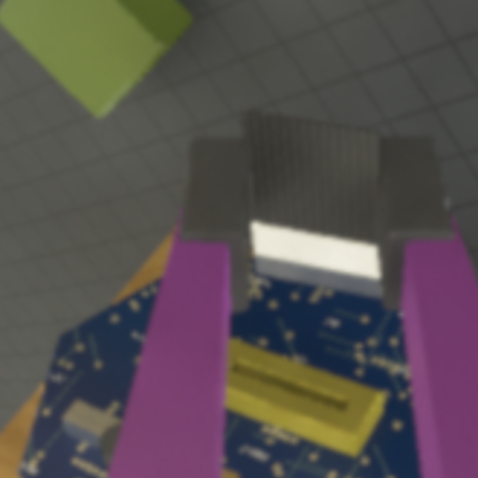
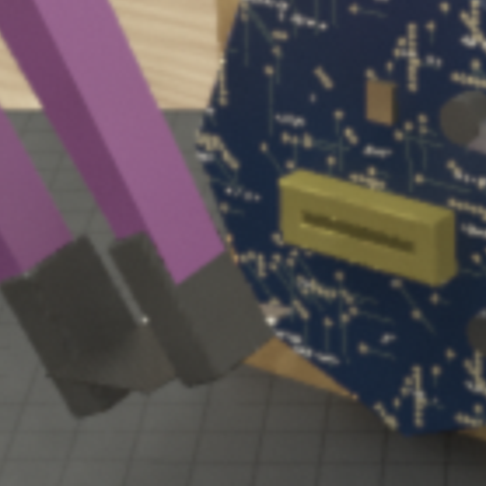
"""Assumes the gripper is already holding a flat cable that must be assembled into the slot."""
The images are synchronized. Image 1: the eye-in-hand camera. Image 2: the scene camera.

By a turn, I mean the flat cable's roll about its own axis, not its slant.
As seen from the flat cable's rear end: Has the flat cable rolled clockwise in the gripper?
Yes
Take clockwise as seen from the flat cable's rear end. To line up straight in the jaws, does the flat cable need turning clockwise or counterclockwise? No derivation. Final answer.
Counterclockwise
